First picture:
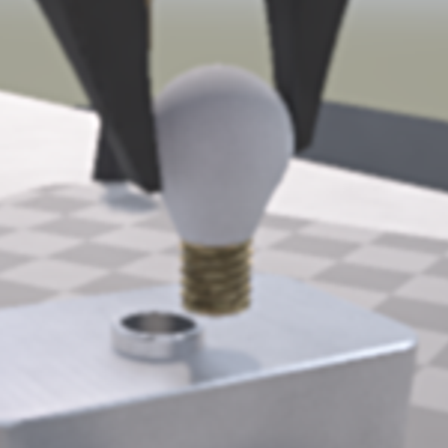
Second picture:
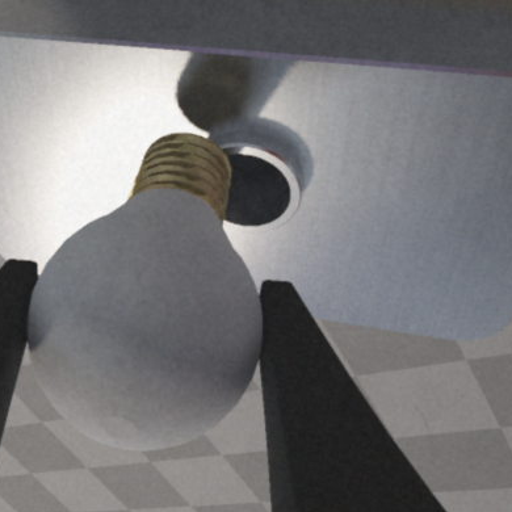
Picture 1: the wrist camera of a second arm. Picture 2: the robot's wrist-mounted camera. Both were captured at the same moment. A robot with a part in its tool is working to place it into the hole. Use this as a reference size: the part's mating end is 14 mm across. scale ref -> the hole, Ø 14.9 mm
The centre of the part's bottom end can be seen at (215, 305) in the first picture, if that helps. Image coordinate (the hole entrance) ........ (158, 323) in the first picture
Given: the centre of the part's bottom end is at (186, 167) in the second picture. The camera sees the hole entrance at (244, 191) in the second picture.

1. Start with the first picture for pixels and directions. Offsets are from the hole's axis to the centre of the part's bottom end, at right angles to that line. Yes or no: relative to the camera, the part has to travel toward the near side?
No
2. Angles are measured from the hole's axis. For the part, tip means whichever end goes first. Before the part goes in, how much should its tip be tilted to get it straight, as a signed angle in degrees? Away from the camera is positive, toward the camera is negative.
-2°
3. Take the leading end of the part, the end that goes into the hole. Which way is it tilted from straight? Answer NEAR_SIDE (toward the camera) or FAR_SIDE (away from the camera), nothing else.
FAR_SIDE
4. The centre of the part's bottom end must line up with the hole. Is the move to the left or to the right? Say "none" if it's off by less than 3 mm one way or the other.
Left
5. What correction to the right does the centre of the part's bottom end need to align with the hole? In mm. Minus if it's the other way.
-10.7
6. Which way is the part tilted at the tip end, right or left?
Right
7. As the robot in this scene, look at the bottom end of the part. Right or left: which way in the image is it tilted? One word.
right
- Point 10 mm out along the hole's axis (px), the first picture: (160, 272)
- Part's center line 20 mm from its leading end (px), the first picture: (216, 201)
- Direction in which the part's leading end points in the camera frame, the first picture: [0.02, 0.90, 0.43]
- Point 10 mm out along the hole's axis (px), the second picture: (234, 233)
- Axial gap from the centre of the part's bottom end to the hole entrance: 4.3 mm
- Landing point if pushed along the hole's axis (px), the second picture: (192, 151)
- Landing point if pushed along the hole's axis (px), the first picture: (214, 327)
